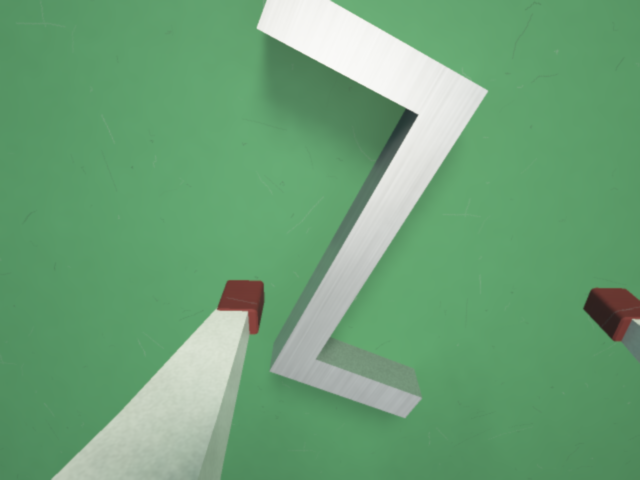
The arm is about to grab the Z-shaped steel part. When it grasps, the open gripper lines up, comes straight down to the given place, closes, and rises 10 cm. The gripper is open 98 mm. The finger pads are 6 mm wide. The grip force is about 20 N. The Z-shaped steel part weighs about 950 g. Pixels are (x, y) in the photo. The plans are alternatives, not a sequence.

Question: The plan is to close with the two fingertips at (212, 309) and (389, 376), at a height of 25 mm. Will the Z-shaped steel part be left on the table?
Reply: Yes.

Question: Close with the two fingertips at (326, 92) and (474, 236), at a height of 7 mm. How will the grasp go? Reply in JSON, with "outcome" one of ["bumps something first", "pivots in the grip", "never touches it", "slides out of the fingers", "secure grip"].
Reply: {"outcome": "pivots in the grip"}

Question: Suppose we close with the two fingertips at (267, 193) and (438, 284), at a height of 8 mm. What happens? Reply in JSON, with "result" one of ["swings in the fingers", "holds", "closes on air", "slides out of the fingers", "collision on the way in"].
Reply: {"result": "holds"}

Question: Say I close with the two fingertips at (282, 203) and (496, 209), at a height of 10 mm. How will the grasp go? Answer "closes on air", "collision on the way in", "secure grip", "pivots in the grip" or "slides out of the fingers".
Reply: pivots in the grip

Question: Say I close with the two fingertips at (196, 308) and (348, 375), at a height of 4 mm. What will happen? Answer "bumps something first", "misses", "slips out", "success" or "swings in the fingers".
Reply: bumps something first

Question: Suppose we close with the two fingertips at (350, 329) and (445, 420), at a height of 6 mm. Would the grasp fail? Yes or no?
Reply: Yes
